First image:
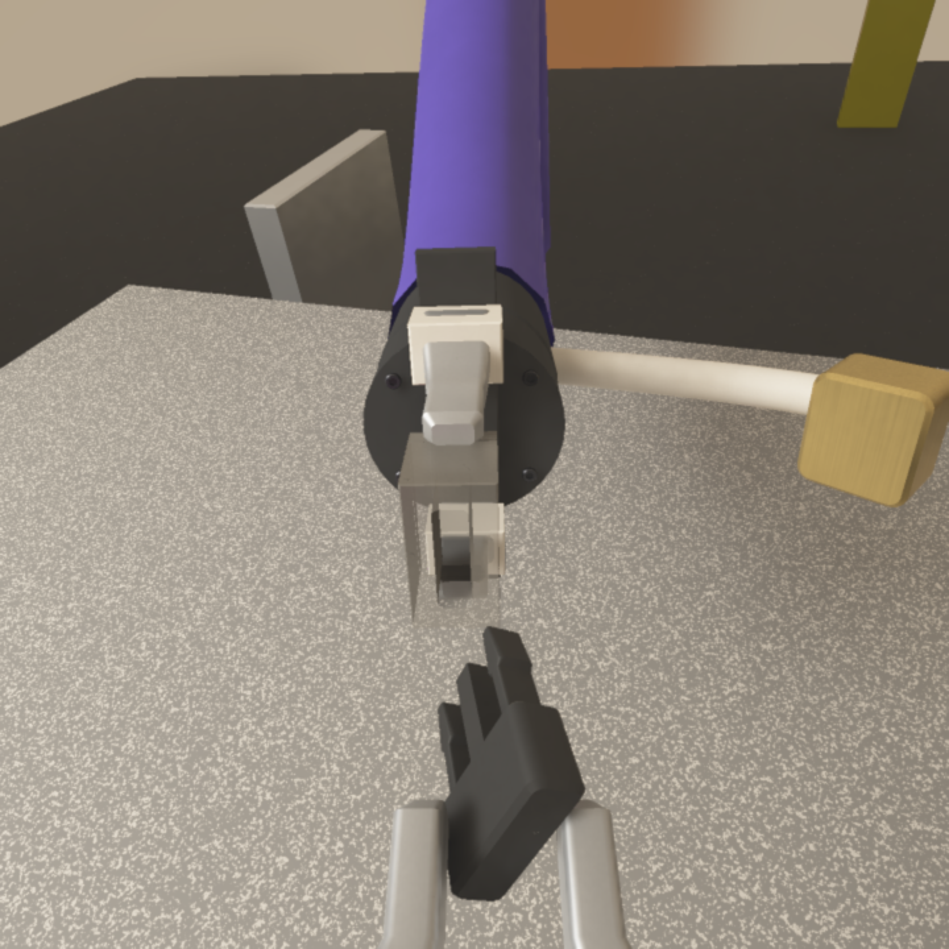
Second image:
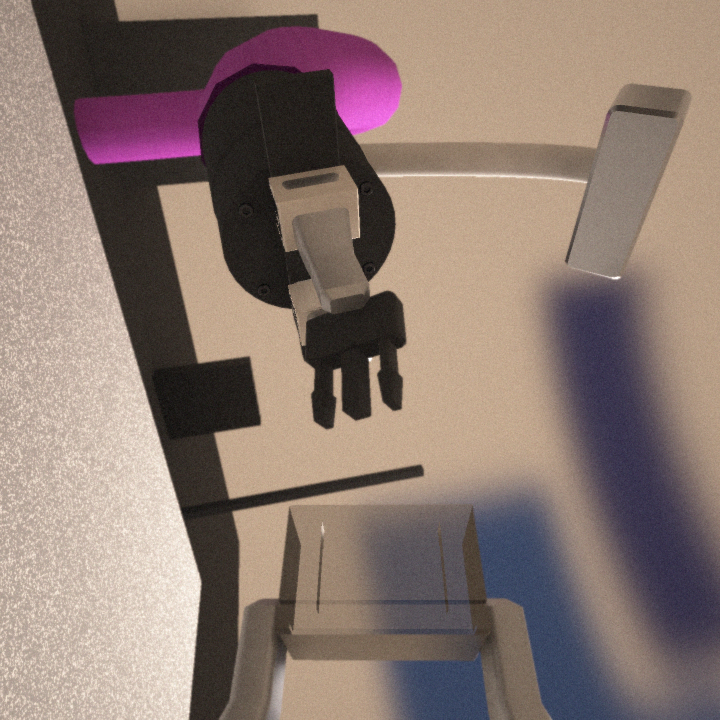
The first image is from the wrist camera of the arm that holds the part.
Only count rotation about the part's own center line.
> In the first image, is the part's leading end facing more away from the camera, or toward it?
Away

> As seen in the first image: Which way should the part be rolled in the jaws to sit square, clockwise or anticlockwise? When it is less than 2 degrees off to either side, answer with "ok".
Anticlockwise

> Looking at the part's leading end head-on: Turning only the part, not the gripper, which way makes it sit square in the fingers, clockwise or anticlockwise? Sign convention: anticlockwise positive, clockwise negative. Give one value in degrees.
-27

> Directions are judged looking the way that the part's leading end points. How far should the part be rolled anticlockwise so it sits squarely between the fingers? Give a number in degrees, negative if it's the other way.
+27

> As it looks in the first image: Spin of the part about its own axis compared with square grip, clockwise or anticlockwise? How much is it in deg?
Clockwise, 27 degrees
